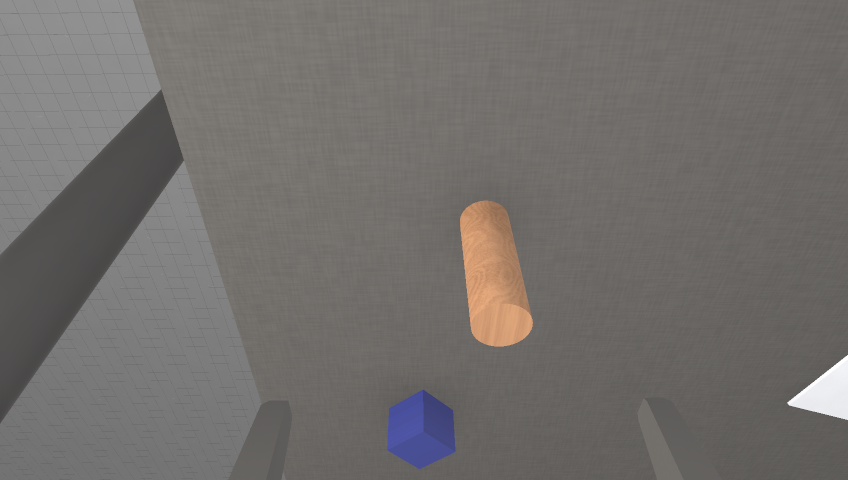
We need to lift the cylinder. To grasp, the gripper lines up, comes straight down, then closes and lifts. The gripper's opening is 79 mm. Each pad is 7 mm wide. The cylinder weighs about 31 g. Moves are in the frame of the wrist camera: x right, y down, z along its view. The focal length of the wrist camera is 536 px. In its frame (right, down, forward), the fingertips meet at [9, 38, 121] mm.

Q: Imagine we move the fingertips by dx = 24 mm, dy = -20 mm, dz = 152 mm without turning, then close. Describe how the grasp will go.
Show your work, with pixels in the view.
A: Open fingertips: [412, 274] and [567, 273]
Their height above the table: 47 mm
Way in: clear.
The fingers overlap it by 35 mm from their tips.
Width at the pads: 27 mm
Once gripped, the pads press on it head-on.
Weight: about 31 g
Center of mass: [491, 267], 0 mm horizontally from the middle of where it's gripped
The pads can hold that.
Answer: It's held firmly, and lifts cleanly.

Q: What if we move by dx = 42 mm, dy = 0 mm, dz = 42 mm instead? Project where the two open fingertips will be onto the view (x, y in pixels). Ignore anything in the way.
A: [462, 364] and [721, 362]

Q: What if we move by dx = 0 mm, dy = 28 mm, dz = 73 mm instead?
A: [340, 422] and [558, 420]
